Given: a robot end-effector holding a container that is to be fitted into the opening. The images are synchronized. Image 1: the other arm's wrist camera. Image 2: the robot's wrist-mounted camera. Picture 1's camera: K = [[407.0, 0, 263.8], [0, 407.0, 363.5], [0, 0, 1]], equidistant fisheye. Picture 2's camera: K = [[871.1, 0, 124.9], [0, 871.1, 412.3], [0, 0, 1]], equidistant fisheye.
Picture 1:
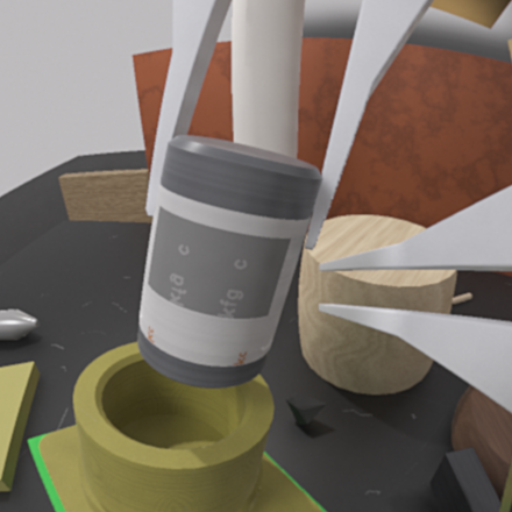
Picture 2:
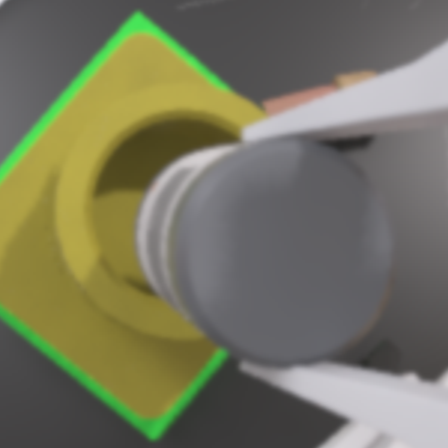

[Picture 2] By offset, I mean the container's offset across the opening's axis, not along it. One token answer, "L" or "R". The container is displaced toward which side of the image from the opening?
R

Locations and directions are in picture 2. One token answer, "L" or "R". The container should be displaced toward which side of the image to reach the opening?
L

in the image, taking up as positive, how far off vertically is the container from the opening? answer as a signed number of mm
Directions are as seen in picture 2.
-6.2 mm

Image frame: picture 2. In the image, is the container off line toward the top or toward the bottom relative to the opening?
Toward the bottom

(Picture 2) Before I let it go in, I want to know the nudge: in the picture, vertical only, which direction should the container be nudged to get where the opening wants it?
Up

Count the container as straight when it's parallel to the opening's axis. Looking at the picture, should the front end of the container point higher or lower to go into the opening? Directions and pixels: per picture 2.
lower
